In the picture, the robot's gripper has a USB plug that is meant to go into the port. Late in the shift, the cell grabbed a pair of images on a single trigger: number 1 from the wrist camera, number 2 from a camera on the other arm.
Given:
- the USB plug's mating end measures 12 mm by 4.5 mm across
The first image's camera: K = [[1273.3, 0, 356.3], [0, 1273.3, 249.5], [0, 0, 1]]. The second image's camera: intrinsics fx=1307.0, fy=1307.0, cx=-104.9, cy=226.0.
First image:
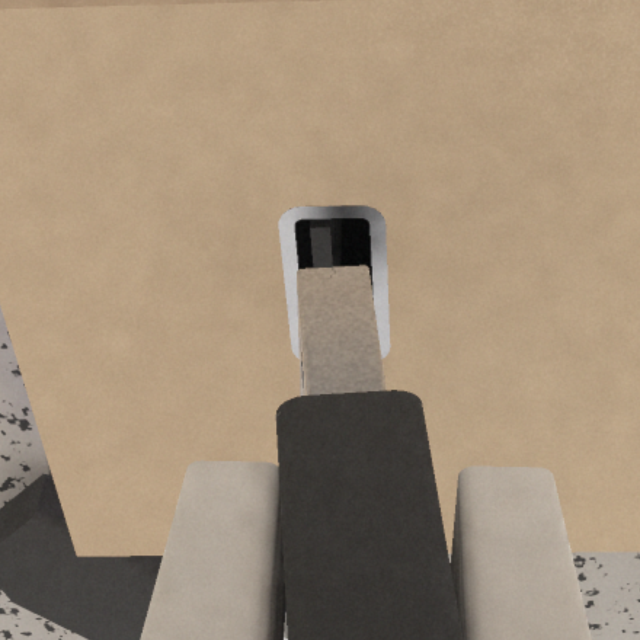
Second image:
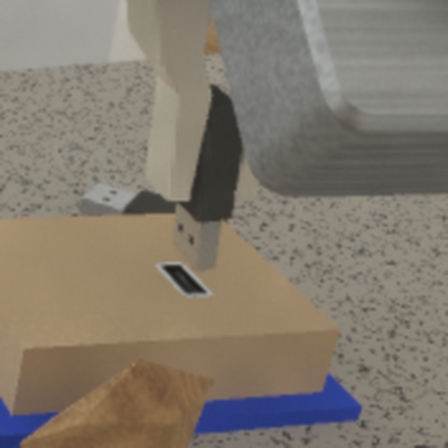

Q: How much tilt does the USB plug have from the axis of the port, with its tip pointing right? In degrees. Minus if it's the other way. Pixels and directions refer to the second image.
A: 5
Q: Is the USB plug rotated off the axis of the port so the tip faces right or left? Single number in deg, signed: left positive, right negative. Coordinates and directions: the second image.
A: -5
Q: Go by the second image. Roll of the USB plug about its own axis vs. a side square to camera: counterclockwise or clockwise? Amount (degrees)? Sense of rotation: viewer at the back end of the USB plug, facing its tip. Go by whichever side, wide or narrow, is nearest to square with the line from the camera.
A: Counterclockwise, 28 degrees
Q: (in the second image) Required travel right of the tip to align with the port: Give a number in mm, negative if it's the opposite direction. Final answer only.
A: -0.9
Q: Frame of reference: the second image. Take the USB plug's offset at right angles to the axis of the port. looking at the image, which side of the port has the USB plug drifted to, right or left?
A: right
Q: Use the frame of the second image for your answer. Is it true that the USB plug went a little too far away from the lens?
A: No
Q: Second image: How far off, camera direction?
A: 1.5 mm too close to the camera.
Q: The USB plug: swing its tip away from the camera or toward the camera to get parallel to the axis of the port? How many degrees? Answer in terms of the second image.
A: Toward, 3 degrees
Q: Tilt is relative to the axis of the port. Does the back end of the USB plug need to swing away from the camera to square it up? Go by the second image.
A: Yes
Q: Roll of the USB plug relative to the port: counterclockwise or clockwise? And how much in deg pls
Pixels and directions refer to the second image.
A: Clockwise, 3 degrees
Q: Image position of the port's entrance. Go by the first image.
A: (336, 288)
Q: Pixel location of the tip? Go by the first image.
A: (333, 334)
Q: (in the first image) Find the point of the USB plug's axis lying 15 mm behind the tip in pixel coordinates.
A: (353, 520)
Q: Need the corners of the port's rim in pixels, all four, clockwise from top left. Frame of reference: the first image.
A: (293, 218), (369, 217), (376, 352), (306, 353)
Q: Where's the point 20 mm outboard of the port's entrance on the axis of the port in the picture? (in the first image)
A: (324, 521)
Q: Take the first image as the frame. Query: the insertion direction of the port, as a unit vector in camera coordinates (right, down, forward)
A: [0.02, -0.65, 0.76]
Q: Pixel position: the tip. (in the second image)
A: (193, 256)
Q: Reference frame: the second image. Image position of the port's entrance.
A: (183, 279)
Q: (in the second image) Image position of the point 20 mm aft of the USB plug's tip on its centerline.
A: (203, 169)
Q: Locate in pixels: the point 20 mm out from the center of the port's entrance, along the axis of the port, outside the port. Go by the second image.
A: (203, 194)
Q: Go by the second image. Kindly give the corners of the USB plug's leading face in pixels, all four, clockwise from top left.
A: (171, 244), (191, 242), (215, 269), (195, 272)
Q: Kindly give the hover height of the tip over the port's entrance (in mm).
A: 6.3 mm
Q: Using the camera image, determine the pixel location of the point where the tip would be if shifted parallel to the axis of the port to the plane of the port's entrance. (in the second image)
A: (186, 283)
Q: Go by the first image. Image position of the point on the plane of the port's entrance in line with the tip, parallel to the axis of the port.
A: (336, 270)
